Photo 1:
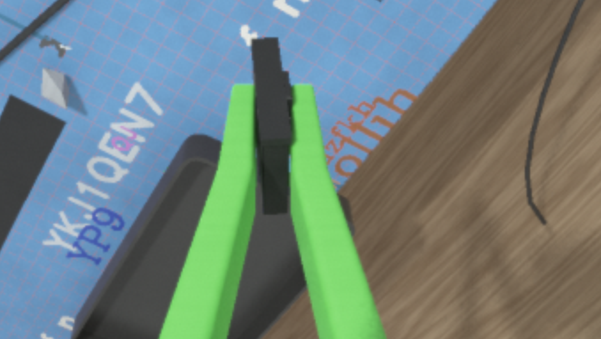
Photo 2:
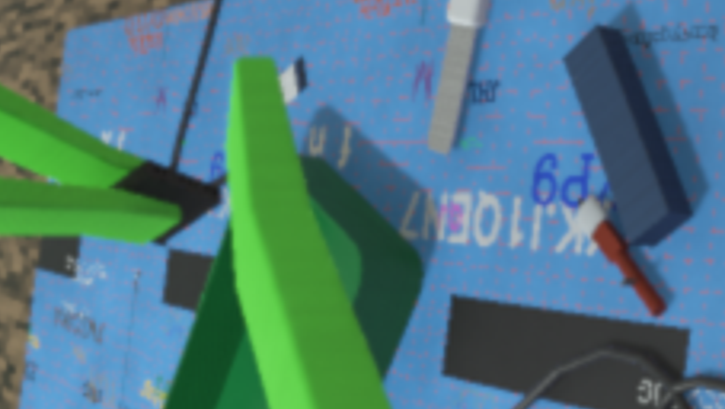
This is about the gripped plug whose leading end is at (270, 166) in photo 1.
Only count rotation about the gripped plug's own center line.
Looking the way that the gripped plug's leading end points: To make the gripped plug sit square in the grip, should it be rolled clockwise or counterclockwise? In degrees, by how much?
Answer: Clockwise, 5 deg
